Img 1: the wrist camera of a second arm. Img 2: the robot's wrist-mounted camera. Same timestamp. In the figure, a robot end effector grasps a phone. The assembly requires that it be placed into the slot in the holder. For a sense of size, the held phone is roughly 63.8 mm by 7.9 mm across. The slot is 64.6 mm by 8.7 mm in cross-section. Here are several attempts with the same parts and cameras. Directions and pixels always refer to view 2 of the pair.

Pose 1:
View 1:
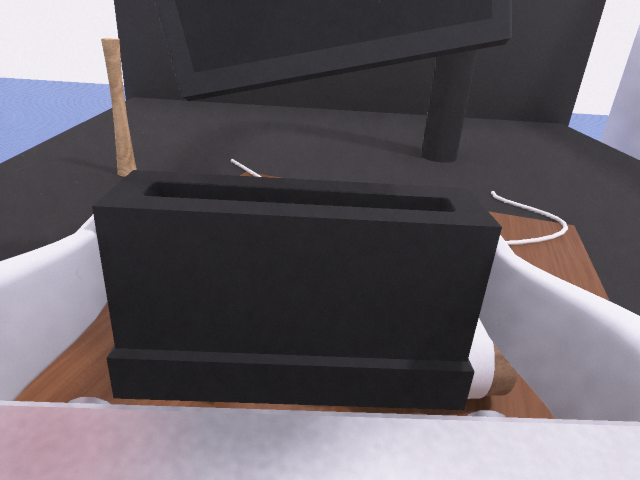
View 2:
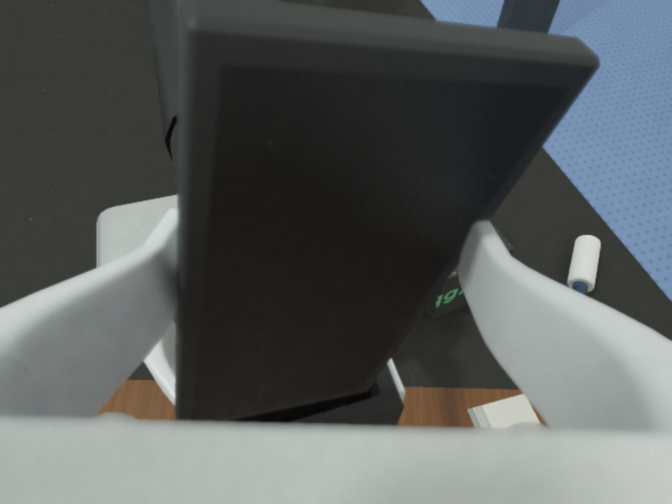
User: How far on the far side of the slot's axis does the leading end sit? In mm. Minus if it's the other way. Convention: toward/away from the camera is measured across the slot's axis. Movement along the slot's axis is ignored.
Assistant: -4.9
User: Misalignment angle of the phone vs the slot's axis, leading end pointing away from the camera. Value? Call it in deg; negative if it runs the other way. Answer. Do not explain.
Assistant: -0.8
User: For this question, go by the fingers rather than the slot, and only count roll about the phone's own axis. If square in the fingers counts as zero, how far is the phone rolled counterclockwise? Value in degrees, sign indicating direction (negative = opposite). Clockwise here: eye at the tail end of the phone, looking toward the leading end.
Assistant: 18.5
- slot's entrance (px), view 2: (297, 407)
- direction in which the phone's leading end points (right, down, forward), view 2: [-0.25, 0.63, 0.74]

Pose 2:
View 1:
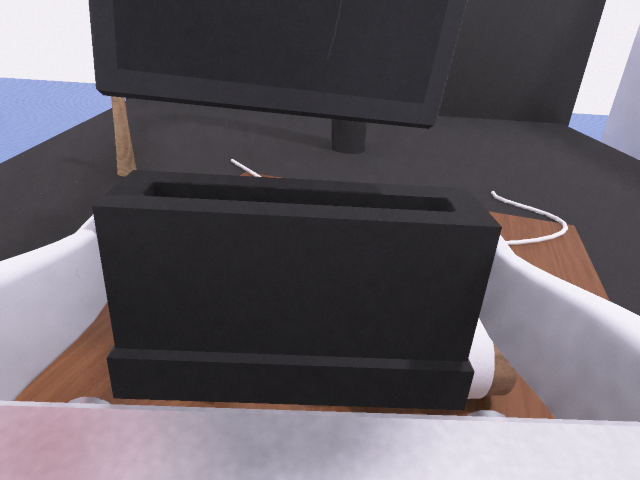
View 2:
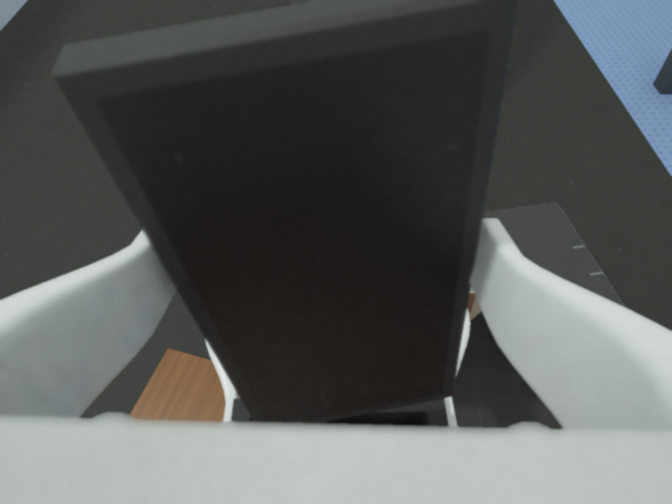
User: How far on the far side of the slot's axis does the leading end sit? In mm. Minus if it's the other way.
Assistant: 0.4
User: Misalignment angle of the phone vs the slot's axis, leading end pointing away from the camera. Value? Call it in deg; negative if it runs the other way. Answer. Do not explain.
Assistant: -2.6
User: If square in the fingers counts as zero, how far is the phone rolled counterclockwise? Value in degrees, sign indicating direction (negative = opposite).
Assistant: 9.6
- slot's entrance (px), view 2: (338, 425)
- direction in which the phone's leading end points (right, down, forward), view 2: [0.10, 0.66, 0.75]

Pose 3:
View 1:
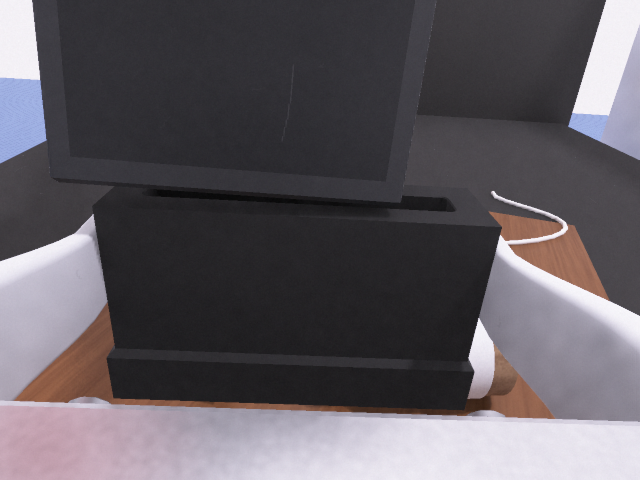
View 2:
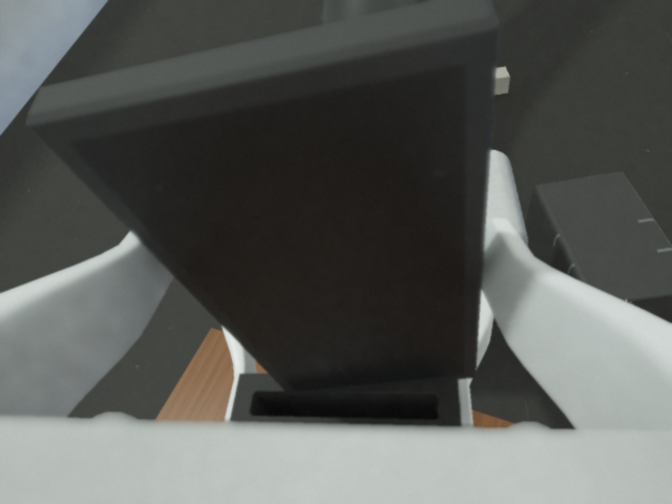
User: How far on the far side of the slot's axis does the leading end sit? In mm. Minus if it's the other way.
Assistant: 3.8
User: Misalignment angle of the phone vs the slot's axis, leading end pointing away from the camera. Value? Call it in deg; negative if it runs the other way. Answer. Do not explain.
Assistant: 3.7
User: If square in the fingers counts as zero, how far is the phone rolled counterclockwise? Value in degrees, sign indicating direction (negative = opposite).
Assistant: 2.5
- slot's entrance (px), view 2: (341, 404)
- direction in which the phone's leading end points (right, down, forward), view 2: [0.21, 0.54, 0.81]

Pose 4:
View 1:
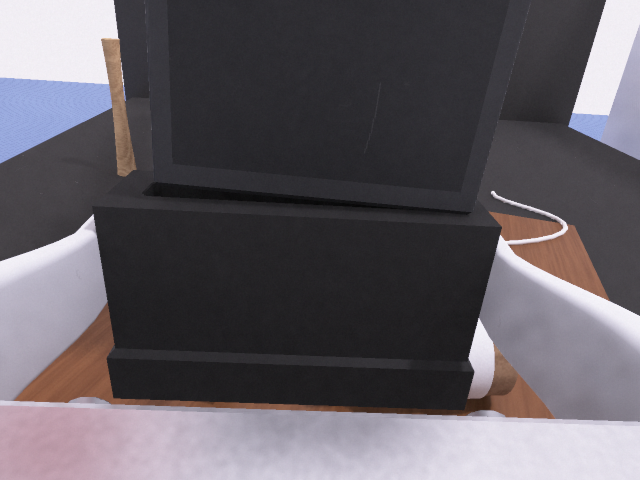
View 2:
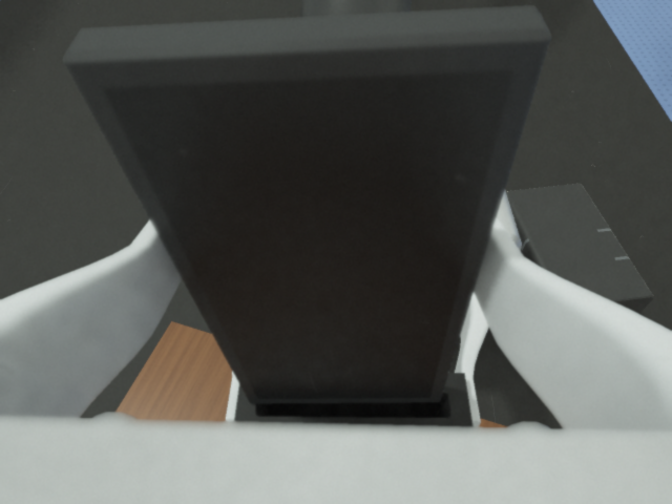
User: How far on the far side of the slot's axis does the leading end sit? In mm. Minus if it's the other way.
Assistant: 3.2
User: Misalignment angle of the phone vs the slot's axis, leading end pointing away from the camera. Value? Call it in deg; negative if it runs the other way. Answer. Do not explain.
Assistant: -0.2
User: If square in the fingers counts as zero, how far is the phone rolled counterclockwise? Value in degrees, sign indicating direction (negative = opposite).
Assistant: 0.0
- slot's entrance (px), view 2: (352, 403)
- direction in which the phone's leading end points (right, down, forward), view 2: [0.06, 0.61, 0.79]

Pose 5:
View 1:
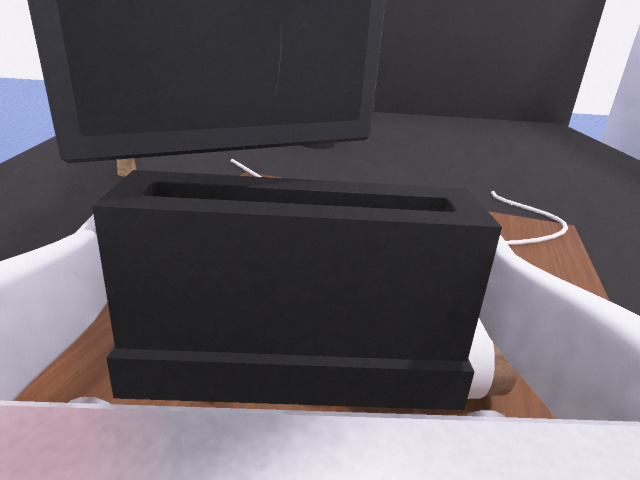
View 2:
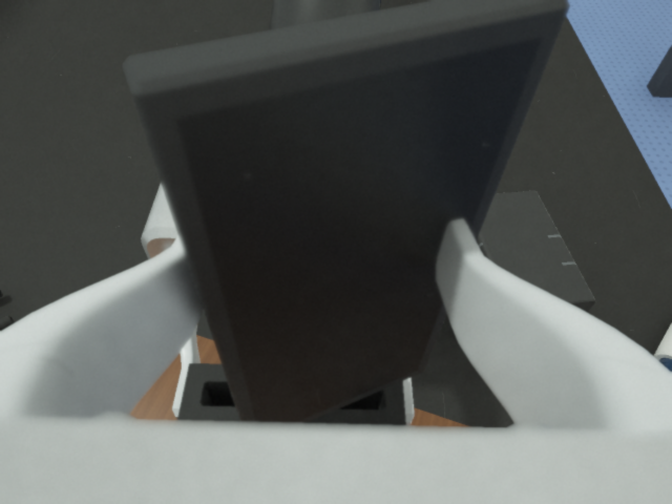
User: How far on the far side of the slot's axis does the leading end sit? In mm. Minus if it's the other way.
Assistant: -4.4
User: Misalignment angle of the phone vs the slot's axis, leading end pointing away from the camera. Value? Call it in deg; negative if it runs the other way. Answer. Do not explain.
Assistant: -2.0
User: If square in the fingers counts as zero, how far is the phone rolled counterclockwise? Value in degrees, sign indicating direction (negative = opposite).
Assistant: 25.0
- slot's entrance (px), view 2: (293, 395)
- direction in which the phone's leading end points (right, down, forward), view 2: [-0.03, 0.63, 0.78]

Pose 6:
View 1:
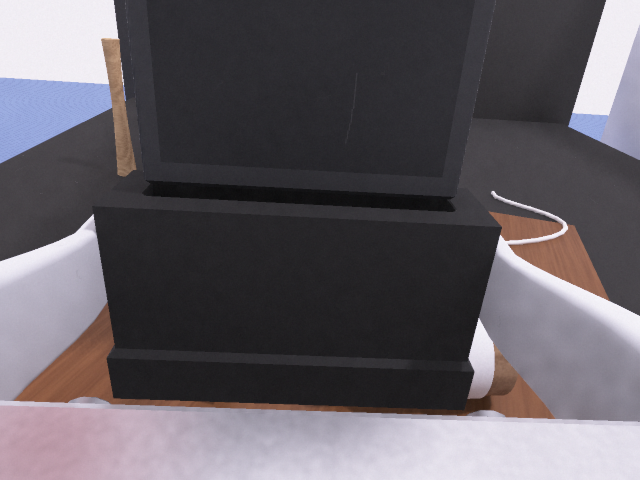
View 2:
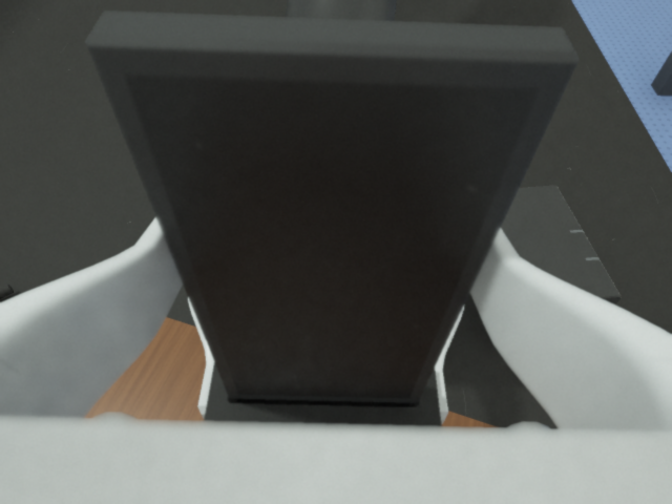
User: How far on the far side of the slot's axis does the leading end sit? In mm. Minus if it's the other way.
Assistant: 0.0
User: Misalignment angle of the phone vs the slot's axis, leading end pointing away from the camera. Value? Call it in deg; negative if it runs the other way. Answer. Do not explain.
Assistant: 0.0
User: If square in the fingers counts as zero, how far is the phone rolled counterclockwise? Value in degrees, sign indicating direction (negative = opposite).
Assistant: 0.0
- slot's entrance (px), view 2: (324, 392)
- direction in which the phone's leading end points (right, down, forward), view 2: [-0.03, 0.60, 0.80]
